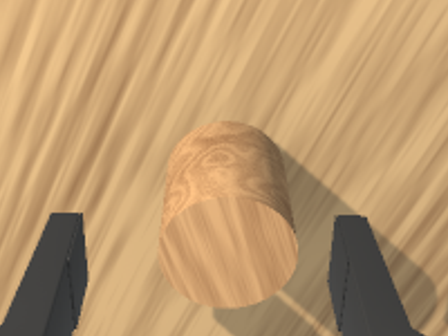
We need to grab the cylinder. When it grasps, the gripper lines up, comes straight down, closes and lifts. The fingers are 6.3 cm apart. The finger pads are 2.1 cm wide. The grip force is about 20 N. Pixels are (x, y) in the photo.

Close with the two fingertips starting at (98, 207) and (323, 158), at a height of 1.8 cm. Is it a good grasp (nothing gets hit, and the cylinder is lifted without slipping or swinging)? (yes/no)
yes
